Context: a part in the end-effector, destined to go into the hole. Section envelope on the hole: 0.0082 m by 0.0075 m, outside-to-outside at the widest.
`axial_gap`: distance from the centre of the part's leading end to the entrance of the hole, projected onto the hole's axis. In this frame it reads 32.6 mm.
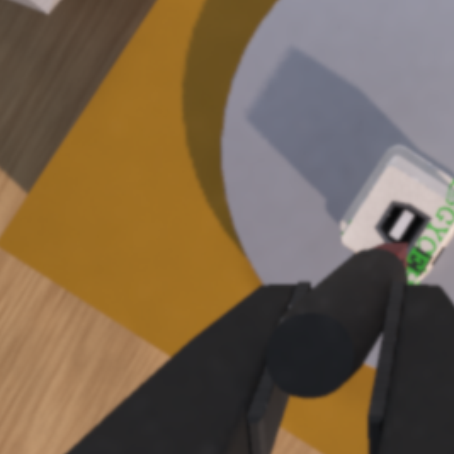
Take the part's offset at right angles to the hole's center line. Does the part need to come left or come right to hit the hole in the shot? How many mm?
Left, 0.6 mm
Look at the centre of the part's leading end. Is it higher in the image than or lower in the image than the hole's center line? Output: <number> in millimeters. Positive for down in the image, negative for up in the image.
-0.5
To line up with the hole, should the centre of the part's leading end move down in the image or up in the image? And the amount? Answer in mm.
Down, 0.5 mm
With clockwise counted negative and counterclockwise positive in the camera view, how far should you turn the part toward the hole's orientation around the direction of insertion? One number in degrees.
-32.6°
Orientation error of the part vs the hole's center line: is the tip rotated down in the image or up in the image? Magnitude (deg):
Down, 5.7°
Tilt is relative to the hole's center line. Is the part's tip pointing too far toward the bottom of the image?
Yes
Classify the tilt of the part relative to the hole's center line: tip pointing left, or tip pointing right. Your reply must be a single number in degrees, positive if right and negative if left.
+2.4
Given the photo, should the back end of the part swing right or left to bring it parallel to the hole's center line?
Right
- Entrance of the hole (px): (401, 225)
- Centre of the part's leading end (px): (386, 266)
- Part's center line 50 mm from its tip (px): (314, 349)
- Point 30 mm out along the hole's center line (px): (384, 264)
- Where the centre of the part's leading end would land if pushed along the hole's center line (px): (404, 223)
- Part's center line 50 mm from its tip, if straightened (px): (333, 395)
